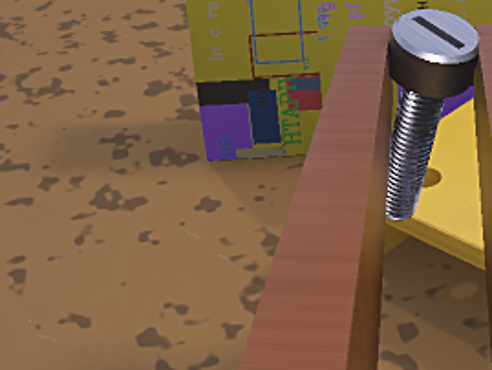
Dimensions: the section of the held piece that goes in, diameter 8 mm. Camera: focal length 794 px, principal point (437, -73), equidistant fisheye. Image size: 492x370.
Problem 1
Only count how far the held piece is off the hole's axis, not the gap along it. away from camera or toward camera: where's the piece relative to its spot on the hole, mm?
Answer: toward camera, 22.2 mm
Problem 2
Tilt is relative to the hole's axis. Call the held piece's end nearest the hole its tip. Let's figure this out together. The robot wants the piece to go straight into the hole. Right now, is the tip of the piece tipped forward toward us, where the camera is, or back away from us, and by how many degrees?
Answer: Back away from us, 10 degrees.
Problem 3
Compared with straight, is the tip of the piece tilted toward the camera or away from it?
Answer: The tip is tilted 10° away from the camera.
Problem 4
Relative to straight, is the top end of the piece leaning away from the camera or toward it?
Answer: It leans 10 degrees toward the camera.
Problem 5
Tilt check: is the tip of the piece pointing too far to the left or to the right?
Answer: left
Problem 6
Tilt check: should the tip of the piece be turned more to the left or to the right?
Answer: right
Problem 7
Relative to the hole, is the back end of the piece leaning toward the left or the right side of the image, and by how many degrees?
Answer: Toward the right side, 11 degrees
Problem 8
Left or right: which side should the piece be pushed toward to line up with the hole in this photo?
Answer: right
